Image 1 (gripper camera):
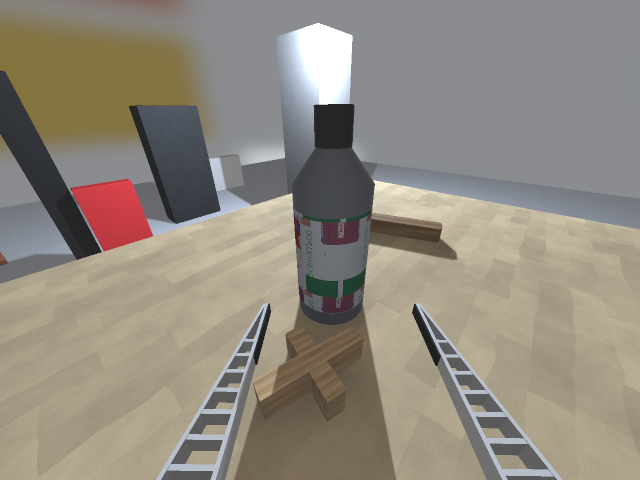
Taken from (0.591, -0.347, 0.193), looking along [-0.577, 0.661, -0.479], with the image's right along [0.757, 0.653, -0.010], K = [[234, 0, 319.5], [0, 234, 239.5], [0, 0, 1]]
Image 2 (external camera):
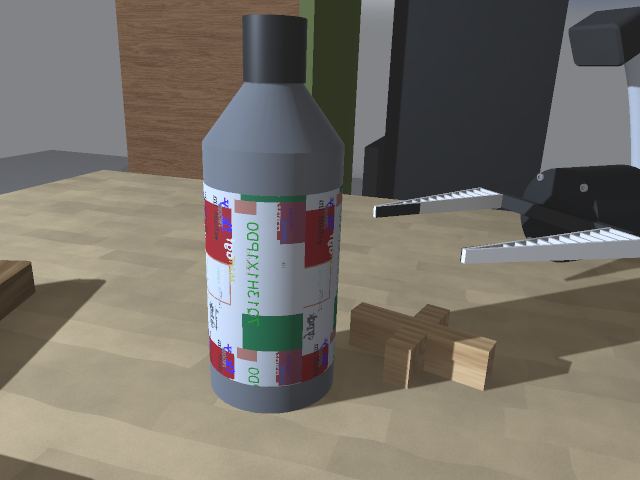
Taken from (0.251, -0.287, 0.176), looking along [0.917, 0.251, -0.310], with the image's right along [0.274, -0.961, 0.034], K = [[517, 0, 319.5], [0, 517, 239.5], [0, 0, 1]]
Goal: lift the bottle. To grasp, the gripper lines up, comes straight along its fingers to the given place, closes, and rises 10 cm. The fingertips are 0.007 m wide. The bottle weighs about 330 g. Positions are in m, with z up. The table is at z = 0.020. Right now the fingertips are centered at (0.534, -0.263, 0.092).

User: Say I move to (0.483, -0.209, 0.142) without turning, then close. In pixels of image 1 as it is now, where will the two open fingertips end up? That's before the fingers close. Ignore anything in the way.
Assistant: (277, 188) and (387, 187)

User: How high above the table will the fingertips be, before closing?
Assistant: 0.122 m

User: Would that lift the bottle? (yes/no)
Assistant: yes

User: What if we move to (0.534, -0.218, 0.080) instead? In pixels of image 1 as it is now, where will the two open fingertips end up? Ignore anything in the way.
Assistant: (320, 286) and (433, 286)

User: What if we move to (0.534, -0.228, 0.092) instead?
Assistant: (311, 278) and (433, 279)
